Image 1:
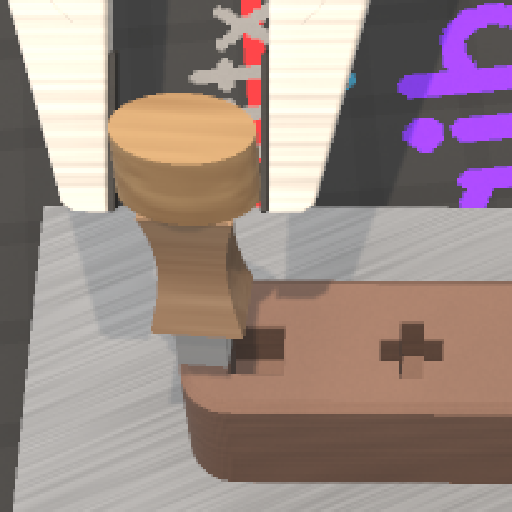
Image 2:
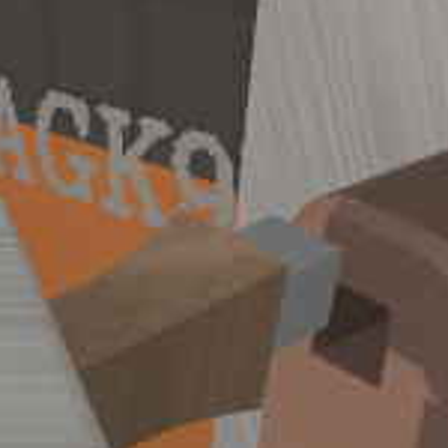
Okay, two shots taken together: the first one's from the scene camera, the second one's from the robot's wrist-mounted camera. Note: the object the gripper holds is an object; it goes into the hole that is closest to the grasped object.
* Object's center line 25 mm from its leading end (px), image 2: [124, 357]
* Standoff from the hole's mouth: 5.7 mm
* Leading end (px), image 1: [206, 345]
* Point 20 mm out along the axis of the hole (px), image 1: [249, 290]
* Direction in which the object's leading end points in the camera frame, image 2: [0.74, -0.36, 0.56]
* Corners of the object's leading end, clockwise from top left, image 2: [276, 216], [344, 249], [327, 322], [262, 287]
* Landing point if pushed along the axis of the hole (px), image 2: [341, 253]
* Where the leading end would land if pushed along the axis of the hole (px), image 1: [209, 361]
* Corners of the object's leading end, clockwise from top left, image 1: [186, 323], [233, 327], [227, 367], [179, 363]

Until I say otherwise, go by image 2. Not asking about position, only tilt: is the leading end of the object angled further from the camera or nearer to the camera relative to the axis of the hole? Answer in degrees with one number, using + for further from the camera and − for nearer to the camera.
4

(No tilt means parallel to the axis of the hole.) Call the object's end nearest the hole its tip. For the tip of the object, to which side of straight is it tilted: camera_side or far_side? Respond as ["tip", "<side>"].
["tip", "far_side"]
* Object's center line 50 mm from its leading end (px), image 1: [186, 165]
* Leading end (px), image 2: [302, 269]
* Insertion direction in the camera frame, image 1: [0.01, 0.61, 0.79]
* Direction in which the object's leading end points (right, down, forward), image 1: [0.01, 0.68, 0.73]
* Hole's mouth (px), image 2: [349, 333]

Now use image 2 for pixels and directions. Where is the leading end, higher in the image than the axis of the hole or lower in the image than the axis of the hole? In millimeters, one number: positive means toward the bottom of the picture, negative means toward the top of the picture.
-7.6

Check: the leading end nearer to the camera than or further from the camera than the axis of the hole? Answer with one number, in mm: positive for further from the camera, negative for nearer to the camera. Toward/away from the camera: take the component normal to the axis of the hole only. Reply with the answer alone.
-3.4

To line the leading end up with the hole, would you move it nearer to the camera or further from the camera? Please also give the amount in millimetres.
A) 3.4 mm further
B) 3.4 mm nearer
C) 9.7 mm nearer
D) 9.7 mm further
A

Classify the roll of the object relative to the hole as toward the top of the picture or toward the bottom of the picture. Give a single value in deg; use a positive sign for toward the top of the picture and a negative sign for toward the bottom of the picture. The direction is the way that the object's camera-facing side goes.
-4

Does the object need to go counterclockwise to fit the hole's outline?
Yes
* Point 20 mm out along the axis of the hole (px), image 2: [205, 397]

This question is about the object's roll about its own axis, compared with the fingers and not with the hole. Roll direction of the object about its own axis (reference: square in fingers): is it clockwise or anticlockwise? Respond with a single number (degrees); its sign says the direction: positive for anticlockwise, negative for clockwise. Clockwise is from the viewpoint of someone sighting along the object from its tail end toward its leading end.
-4
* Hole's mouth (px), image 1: [257, 349]
